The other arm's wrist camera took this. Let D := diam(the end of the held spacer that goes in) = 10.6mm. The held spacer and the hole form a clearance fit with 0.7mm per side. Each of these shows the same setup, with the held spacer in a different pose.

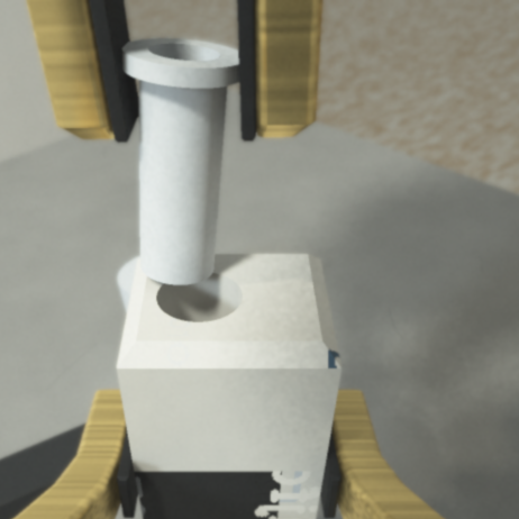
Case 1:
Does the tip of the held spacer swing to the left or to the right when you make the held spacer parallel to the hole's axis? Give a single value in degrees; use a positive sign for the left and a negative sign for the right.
-5
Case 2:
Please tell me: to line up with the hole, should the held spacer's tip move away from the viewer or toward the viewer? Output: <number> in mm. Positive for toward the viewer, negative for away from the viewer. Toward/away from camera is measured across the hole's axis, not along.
7
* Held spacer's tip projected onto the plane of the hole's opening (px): [177, 270]
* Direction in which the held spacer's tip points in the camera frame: [-0.08, 0.75, 0.65]
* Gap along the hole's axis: 1 mm

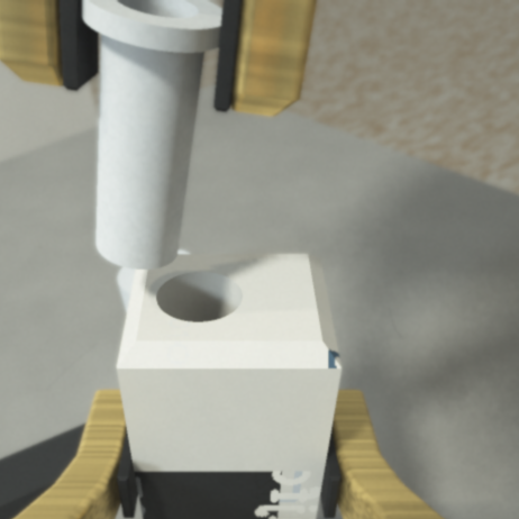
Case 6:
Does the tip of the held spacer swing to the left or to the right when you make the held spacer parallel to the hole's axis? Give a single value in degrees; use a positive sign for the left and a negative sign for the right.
-10
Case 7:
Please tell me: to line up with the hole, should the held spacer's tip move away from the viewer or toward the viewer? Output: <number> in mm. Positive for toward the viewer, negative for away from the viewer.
1
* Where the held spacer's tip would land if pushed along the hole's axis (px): [143, 294]
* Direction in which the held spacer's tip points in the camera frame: [-0.17, 0.69, 0.70]
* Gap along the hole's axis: 8 mm

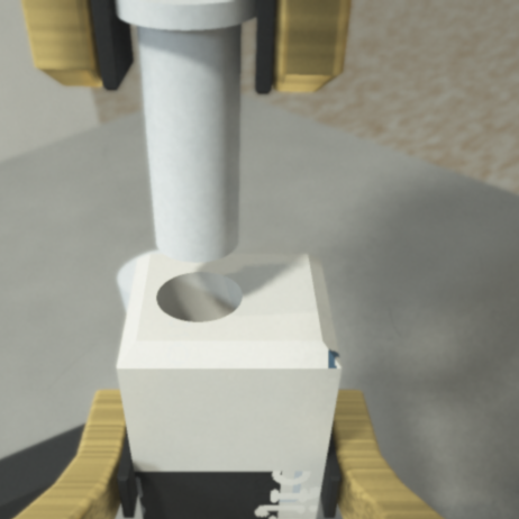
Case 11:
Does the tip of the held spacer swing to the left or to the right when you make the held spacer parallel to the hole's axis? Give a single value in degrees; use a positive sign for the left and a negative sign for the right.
0
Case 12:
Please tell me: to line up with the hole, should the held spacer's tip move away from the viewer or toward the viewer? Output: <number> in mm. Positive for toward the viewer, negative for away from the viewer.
0
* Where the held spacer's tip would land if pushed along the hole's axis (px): [199, 295]
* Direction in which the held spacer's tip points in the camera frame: [0.00, 0.71, 0.71]
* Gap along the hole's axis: 9 mm

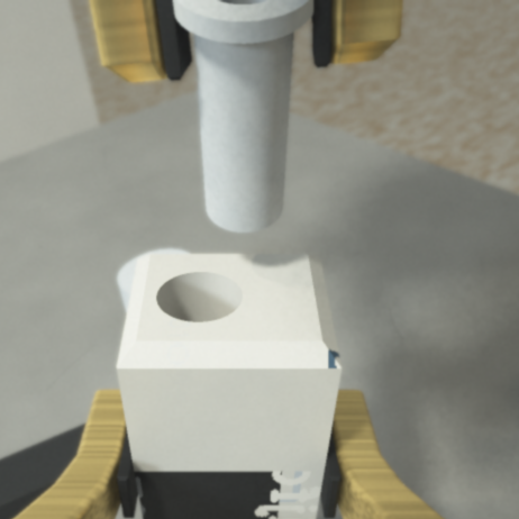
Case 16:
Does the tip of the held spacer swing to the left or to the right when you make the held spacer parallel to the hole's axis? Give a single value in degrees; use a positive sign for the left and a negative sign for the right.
2
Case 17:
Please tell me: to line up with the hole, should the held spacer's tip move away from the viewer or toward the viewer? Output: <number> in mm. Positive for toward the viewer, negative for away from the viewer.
8
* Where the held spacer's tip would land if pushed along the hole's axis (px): [243, 264]
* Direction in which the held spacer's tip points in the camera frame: [0.02, 0.52, 0.85]
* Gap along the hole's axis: 9 mm

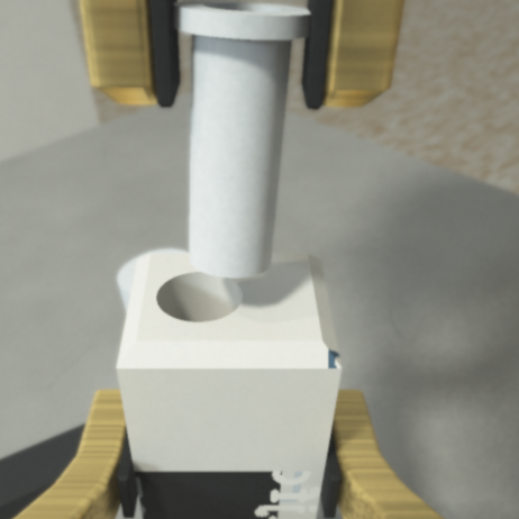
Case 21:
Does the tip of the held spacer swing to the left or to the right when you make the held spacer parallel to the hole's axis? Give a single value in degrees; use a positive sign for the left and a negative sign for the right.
-3
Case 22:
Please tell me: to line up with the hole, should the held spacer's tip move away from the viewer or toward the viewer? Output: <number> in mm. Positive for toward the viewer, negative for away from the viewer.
-2
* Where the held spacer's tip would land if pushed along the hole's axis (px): [230, 301]
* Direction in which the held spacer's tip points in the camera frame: [-0.05, 0.80, 0.60]
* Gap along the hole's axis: 7 mm

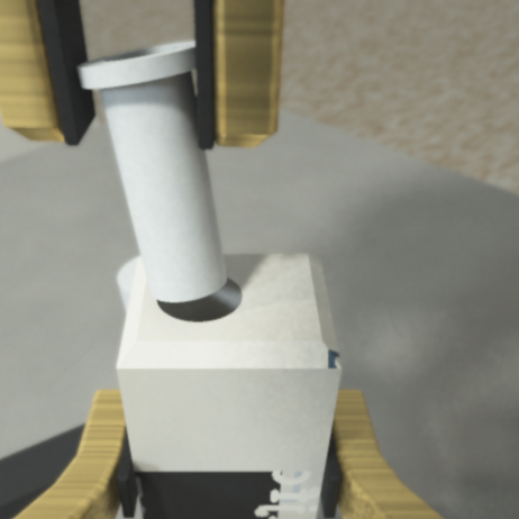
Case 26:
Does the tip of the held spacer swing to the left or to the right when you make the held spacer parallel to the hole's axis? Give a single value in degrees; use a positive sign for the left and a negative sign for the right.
8
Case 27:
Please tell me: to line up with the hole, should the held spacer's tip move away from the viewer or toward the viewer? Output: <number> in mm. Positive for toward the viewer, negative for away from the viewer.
0
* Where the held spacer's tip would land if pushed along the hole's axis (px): [189, 298]
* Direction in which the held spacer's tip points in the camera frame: [0.16, 0.81, 0.56]
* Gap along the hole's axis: 2 mm

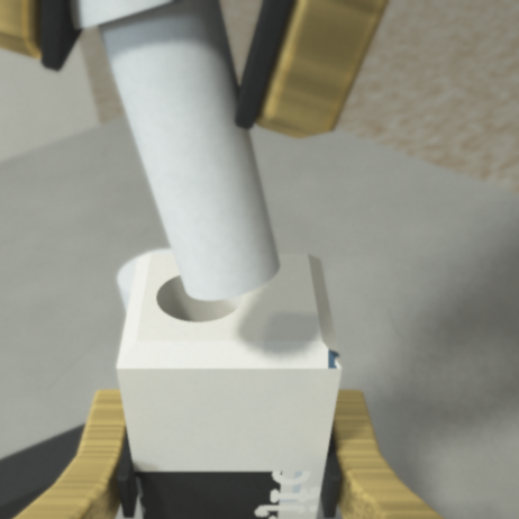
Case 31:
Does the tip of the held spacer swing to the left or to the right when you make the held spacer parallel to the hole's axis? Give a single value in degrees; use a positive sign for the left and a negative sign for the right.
15
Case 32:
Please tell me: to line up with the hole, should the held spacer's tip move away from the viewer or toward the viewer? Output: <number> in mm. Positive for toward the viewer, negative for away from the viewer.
-14
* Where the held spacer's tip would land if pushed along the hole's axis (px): [231, 363]
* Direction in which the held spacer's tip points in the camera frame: [0.26, 0.78, 0.57]
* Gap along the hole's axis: 13 mm

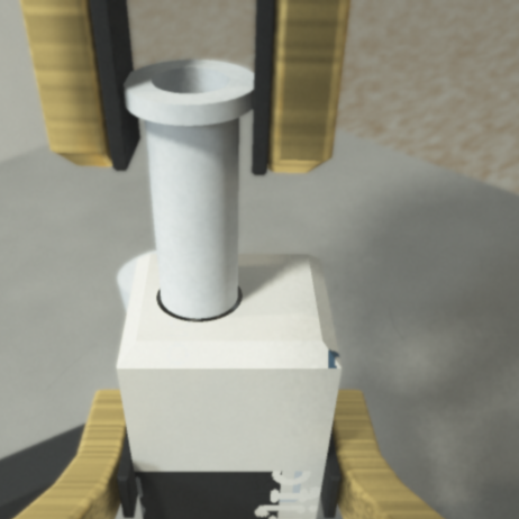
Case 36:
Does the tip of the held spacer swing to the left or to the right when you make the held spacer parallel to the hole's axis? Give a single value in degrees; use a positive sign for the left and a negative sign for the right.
0
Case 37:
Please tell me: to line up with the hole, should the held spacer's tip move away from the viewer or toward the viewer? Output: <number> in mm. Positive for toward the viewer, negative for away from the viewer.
0
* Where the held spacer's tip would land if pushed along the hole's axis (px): [199, 295]
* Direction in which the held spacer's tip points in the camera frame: [0.00, 0.71, 0.71]
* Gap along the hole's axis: 0 mm
